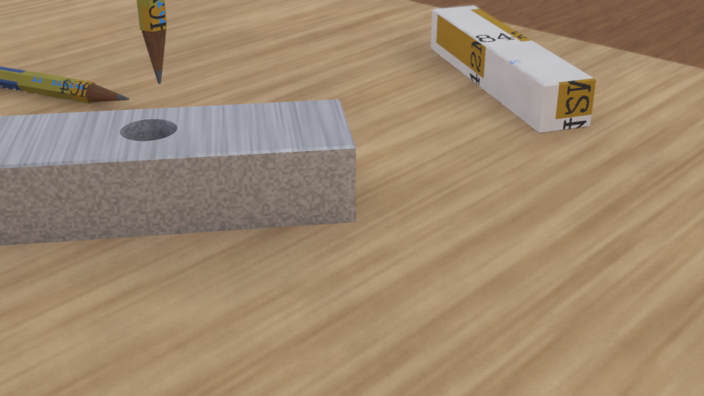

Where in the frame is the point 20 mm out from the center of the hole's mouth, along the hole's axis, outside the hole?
[140, 58]
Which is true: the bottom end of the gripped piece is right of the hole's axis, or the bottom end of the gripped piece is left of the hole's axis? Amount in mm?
Right, 4.2 mm
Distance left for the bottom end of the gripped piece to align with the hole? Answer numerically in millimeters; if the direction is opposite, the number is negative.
+4.2
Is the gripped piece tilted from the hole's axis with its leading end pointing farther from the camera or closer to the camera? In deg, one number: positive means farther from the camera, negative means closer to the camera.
0.0
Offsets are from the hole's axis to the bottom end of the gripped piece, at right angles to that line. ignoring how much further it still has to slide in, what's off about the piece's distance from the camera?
it's too far
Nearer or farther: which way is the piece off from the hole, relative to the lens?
Farther
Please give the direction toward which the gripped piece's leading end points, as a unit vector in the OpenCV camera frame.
[0.00, 0.89, 0.46]
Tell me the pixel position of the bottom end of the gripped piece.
[159, 83]
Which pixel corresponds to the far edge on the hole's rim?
[147, 119]
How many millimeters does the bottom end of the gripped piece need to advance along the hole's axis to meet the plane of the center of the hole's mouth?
10.3 mm
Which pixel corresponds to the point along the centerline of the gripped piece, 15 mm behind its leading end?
[153, 30]
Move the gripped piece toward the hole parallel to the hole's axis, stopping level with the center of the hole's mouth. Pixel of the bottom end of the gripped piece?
[163, 118]
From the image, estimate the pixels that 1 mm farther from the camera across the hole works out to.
1.4
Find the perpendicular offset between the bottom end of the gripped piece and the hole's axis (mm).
8.5 mm
